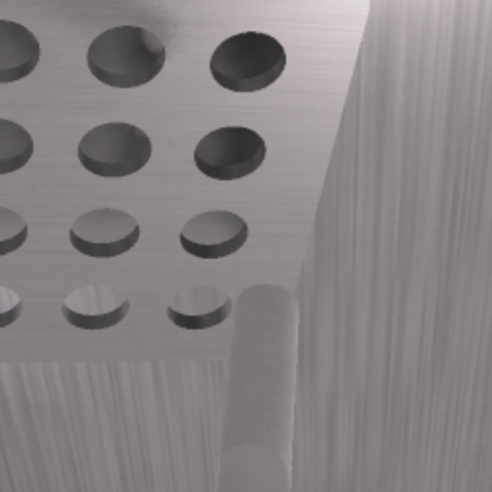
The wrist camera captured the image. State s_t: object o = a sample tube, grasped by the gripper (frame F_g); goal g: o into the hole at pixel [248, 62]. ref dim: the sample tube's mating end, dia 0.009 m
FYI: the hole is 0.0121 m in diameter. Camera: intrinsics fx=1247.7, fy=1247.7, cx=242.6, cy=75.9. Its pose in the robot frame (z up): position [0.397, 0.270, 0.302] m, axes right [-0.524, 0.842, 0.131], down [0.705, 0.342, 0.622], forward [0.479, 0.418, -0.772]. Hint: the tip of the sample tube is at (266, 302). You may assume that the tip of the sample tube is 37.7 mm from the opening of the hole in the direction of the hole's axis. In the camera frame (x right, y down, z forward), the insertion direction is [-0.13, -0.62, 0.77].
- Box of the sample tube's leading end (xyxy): [237, 284, 296, 320]
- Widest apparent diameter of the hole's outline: 77 px
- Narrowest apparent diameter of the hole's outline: 60 px
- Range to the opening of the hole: 19.5 cm
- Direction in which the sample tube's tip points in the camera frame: [0.07, -0.66, 0.75]
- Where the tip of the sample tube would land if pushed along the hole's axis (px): (233, 125)
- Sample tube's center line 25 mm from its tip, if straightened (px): (296, 456)
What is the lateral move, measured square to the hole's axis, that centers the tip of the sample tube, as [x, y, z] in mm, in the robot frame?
[-12.1, -4.7, 0.0]
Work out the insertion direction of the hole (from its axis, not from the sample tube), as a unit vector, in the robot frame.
[0.00, 0.00, -1.00]
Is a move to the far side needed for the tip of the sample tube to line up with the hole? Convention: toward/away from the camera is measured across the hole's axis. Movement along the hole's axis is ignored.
No
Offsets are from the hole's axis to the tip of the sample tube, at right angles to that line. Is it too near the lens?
No
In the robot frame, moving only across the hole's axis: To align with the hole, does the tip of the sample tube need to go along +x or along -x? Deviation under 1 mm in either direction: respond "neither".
-x
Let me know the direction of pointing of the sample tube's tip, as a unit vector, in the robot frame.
[-0.15, 0.15, -0.98]
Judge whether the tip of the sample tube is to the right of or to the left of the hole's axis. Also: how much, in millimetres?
Left, 4.4 mm
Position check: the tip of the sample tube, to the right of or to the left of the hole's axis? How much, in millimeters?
Left, 4.4 mm
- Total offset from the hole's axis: 13.0 mm
